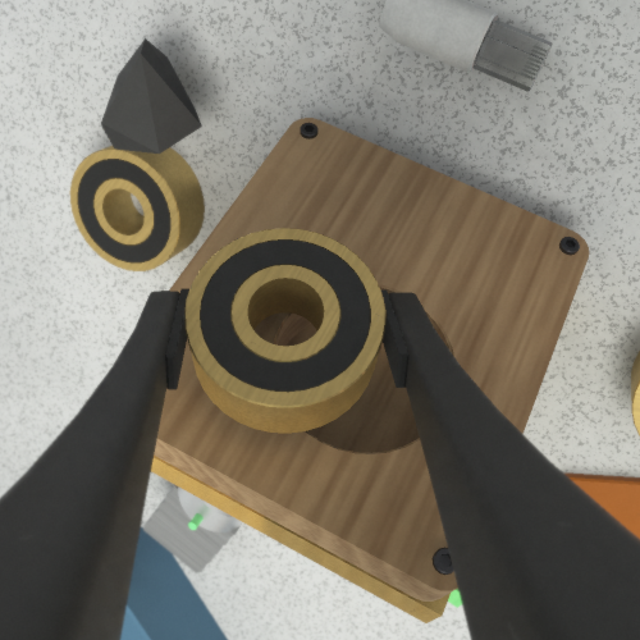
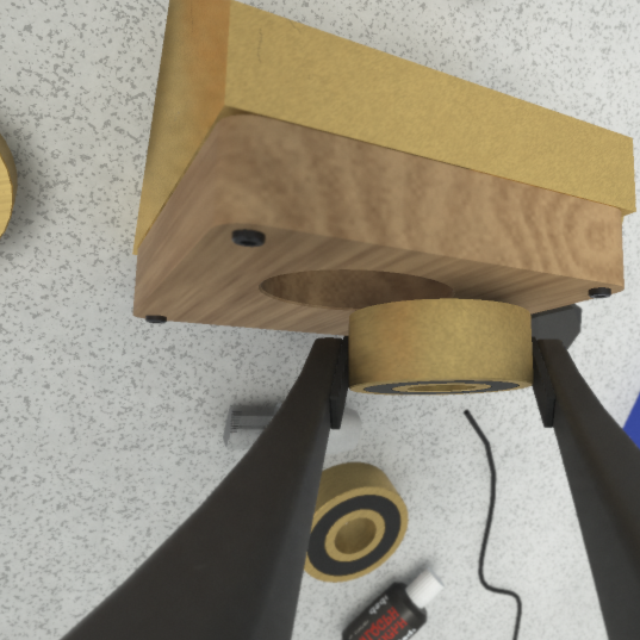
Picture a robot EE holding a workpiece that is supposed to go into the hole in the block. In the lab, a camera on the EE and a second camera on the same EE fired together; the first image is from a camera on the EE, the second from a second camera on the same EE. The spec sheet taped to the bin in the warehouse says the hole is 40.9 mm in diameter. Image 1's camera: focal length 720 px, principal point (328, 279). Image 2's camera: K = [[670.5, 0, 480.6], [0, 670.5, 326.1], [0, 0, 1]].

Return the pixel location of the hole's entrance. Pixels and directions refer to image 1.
(364, 362)
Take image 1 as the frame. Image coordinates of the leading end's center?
(285, 343)
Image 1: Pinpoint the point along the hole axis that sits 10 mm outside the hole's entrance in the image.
(370, 343)
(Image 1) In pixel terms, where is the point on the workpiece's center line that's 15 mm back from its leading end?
(286, 312)
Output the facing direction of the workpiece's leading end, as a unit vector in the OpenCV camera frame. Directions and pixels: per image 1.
[-0.06, 0.50, 0.87]
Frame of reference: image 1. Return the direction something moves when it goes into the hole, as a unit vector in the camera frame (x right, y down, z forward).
[-0.08, 0.51, 0.86]
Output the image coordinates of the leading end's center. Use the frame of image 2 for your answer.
(440, 318)
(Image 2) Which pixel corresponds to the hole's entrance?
(359, 293)
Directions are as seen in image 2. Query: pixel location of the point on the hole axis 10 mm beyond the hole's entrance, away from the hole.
(358, 338)
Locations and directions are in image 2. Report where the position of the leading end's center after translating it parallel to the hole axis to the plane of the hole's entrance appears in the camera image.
(440, 296)
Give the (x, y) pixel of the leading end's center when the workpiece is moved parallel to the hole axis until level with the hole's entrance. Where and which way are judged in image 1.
(284, 353)
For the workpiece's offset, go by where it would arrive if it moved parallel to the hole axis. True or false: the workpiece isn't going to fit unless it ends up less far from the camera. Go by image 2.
True
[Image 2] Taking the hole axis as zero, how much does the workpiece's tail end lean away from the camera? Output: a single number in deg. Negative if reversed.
-1
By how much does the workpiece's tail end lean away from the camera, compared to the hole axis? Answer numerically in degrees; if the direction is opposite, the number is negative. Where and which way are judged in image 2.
-1
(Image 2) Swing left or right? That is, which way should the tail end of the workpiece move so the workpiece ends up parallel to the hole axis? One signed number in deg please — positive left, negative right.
+1
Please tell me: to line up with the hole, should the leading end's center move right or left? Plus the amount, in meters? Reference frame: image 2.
Left, 0.018 m
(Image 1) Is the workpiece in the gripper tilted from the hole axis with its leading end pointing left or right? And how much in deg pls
Right, 1°
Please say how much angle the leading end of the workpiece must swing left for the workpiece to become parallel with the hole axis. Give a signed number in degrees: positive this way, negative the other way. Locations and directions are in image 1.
+1
